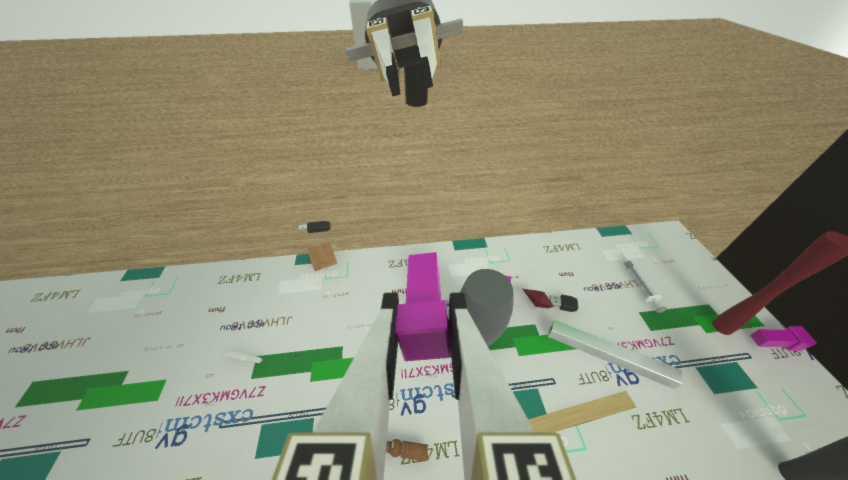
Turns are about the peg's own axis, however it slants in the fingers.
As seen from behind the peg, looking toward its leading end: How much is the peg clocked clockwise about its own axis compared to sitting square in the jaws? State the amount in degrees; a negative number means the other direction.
-8
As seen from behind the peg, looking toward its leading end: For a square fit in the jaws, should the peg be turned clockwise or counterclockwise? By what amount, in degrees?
8° clockwise
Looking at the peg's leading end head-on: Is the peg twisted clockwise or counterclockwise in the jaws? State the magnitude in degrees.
8° clockwise
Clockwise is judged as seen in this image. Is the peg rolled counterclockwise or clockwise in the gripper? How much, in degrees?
8° counterclockwise
